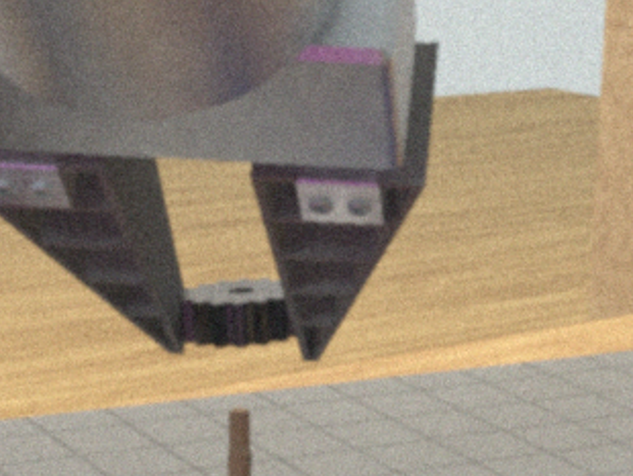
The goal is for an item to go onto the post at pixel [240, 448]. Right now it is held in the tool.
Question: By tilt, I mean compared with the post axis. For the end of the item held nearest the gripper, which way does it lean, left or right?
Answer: left
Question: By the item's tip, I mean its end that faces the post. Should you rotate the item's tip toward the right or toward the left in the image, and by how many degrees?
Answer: Toward the left, 4.9°
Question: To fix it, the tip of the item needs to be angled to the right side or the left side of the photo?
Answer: It needs to be angled to the left side.
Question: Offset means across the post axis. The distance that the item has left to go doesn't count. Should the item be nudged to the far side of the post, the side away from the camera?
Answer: No
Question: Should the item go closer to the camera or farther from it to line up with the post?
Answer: Closer
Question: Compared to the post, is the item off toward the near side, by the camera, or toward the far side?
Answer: Toward the far side, 38.1 mm.
